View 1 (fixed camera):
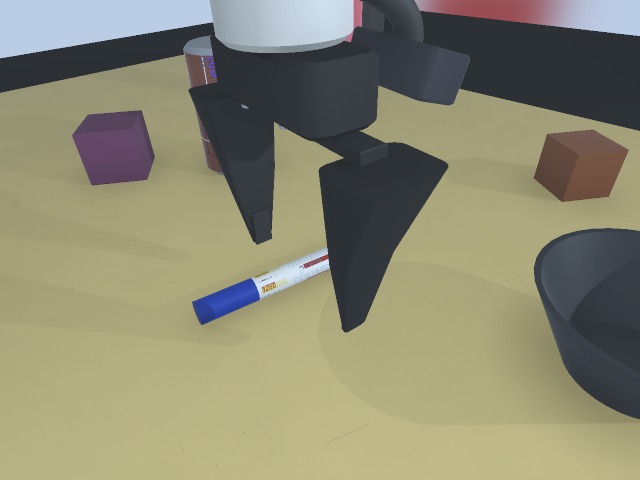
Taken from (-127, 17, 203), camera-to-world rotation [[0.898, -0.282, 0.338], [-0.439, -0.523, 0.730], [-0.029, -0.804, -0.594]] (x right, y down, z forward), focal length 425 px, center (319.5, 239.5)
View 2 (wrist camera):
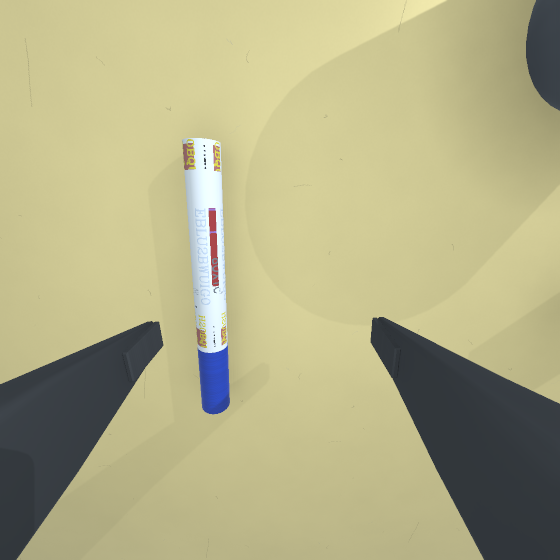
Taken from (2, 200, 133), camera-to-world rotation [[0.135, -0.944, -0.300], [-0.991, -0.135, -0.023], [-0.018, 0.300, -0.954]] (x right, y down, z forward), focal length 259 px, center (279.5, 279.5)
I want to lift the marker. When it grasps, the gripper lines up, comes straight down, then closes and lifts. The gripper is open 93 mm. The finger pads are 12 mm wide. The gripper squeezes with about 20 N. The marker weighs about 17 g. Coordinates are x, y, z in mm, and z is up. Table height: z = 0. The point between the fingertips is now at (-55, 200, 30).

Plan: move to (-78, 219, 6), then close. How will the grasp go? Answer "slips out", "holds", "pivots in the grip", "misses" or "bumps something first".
holds

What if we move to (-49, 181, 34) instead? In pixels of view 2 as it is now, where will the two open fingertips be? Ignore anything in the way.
(203, 329) and (423, 325)

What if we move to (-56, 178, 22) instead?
(214, 332) and (410, 329)

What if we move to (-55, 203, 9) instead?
(175, 312) and (352, 309)

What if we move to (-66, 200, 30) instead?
(161, 353) and (365, 350)
